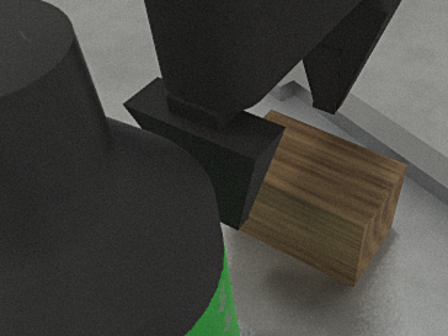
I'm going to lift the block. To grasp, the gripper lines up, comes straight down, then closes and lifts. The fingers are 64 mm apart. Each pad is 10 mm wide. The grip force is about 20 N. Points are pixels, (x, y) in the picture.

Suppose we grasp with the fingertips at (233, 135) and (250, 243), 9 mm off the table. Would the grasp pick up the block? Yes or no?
No
